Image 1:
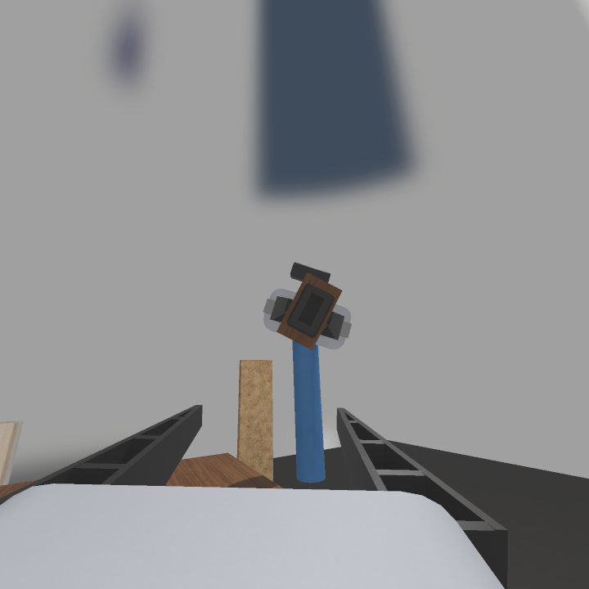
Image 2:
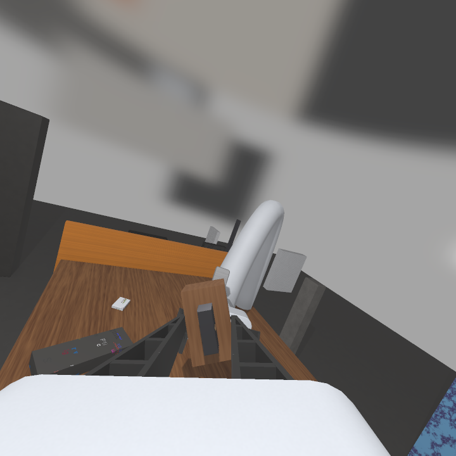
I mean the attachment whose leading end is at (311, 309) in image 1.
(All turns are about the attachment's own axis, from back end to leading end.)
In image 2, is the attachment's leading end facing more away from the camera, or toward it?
away
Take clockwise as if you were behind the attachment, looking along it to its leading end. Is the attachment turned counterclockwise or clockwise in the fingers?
counterclockwise
